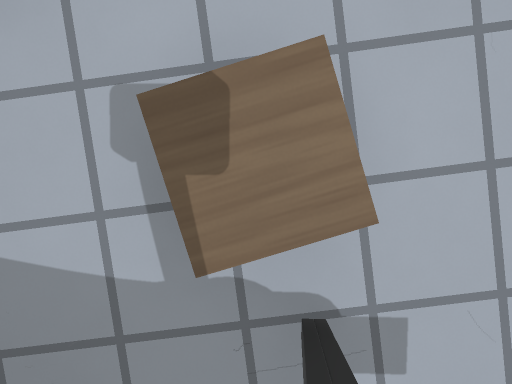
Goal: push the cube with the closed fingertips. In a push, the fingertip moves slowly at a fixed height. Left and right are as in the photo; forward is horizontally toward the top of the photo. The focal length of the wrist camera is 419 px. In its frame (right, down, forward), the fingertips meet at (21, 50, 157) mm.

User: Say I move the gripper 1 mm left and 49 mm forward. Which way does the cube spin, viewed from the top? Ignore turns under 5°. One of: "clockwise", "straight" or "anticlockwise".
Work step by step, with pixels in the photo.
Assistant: The push goes from (313, 326) to (310, 195).
In the photo, it goes mostly up.
The center of mass is at (259, 159).
The push's line passes right of the center of mass.
Pushing up, right of the center of mass, turns it counterclockwise.
Answer: anticlockwise

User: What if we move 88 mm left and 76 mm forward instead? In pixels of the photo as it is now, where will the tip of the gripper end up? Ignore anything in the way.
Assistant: (74, 120)

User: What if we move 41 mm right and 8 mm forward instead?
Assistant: (423, 306)

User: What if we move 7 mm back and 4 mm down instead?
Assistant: (311, 339)
